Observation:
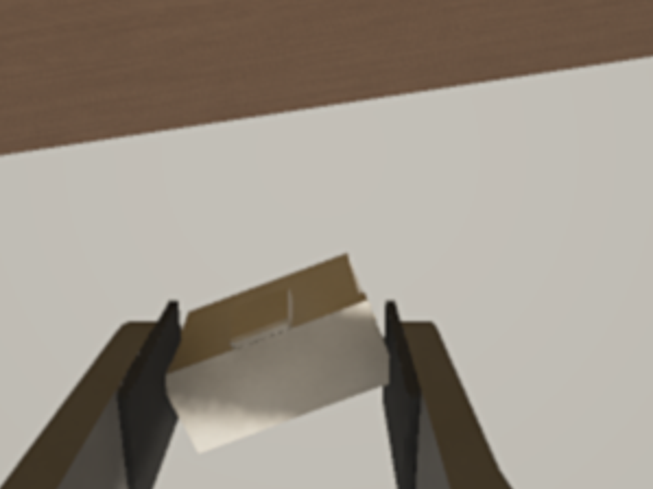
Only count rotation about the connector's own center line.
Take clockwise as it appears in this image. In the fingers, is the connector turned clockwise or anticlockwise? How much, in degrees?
20 degrees anticlockwise

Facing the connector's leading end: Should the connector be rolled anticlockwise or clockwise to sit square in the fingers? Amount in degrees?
20 degrees anticlockwise

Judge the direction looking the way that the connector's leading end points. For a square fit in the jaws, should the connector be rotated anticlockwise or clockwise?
Clockwise
